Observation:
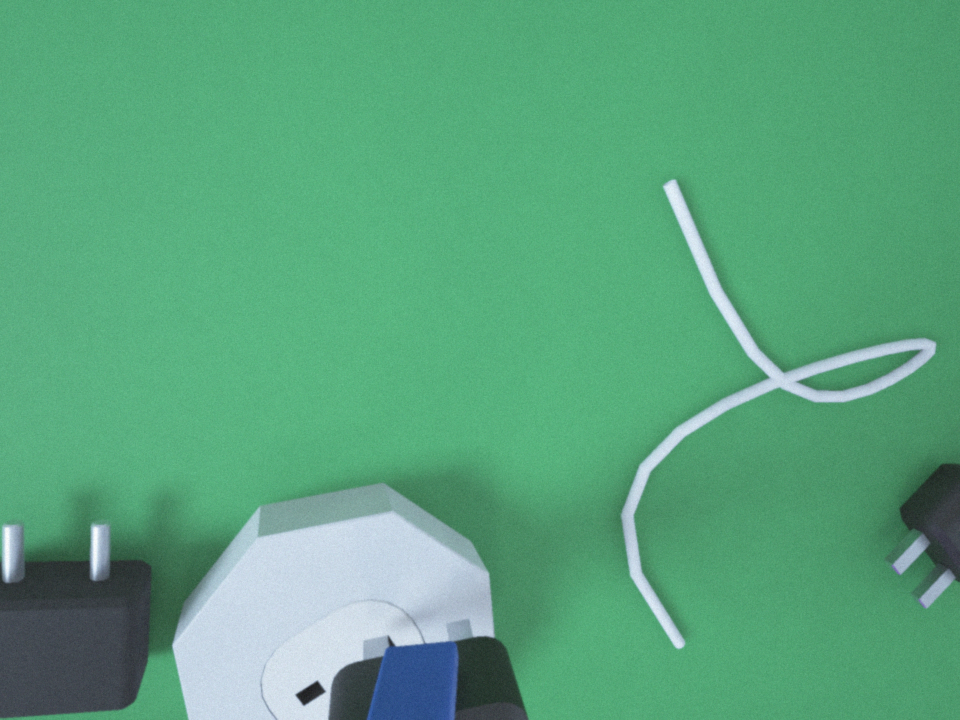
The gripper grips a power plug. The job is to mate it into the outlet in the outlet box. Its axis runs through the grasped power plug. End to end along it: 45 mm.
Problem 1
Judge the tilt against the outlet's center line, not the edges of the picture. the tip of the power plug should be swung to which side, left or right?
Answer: left
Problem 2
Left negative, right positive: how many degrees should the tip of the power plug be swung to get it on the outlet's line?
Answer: -6.6°
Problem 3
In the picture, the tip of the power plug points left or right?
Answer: right
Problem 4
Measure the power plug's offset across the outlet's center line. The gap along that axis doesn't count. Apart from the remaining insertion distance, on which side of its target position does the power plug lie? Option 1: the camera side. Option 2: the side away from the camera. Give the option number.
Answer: 1
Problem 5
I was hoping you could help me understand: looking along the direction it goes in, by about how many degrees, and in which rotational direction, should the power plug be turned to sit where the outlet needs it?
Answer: 20.3° counterclockwise
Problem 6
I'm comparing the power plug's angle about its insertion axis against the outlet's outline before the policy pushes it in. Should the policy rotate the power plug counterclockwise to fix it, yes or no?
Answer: Yes.
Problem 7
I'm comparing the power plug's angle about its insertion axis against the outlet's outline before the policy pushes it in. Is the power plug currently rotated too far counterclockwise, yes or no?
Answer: No.
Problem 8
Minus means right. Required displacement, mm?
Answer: 20.3 mm
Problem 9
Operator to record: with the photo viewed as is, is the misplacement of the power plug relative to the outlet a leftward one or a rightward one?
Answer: Rightward
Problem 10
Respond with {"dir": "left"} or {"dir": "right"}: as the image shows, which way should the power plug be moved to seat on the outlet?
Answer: {"dir": "left"}
